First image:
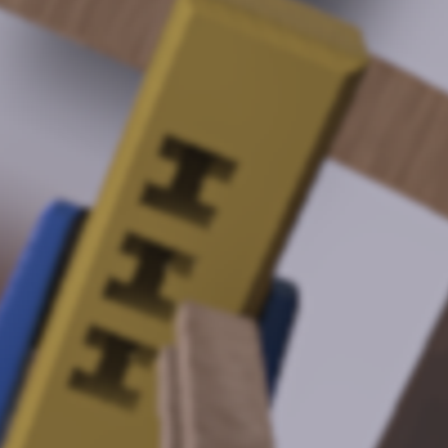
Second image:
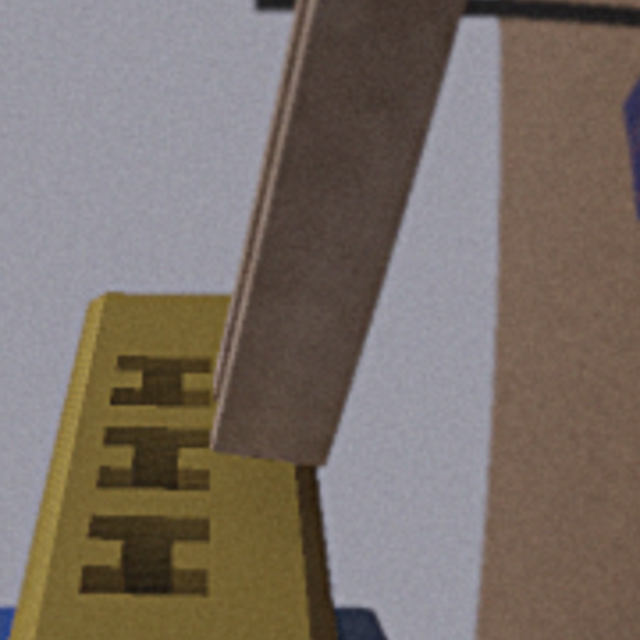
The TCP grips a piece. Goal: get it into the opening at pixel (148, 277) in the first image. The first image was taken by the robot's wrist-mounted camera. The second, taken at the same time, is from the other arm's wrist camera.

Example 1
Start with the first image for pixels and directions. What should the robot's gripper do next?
Swing the piece's rear end 9° left and 7° closer to the camera, pivoting on its leading end. Shift the piece 8.0 mm left and 3.7 mm closer to the camera. Then guide it straight in.
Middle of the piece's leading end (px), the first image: [206, 339]
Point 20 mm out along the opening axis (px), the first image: [126, 337]
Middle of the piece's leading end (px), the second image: [266, 428]
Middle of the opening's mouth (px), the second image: [155, 457]
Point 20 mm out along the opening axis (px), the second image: [152, 218]
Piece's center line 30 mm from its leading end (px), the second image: [366, 42]
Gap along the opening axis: 4.6 mm
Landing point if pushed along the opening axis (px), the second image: [263, 479]
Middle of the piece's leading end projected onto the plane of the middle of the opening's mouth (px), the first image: [209, 326]
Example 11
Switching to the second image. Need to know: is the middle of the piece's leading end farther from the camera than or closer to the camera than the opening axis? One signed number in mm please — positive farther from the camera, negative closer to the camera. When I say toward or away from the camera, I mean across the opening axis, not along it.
-2.7
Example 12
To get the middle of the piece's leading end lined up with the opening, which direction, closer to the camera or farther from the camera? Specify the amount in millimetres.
Farther, 2.7 mm
